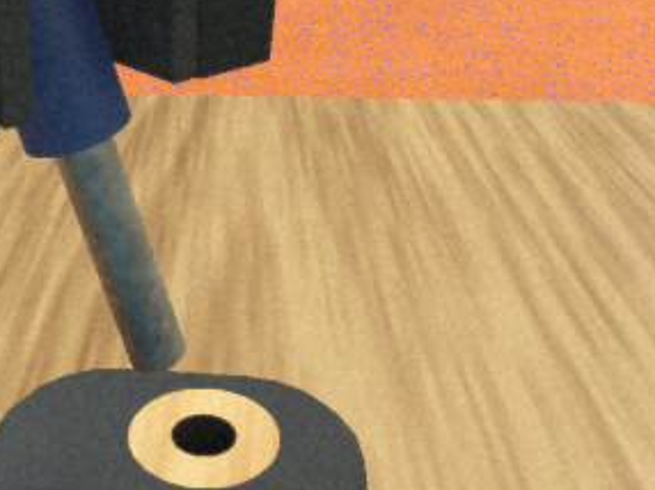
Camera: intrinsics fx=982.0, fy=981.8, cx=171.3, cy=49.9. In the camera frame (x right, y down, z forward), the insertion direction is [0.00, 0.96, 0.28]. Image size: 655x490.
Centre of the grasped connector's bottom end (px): (160, 360)
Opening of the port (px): (203, 435)
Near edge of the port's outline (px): (204, 457)
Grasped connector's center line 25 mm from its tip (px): (41, 30)
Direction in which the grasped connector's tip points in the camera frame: [0.29, 0.91, 0.29]
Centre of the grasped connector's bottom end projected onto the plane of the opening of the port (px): (161, 422)
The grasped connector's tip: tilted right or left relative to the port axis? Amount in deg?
Right, 17°
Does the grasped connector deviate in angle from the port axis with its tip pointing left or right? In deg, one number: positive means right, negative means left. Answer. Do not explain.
17
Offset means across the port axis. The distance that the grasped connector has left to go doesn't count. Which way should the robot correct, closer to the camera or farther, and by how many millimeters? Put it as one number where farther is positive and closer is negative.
-1.3 mm
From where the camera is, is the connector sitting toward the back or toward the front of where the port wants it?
back
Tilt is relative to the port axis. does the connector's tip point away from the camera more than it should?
yes
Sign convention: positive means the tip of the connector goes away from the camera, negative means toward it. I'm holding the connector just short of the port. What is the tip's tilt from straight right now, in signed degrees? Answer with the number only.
2
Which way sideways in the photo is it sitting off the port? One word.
left
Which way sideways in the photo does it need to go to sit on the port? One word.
right
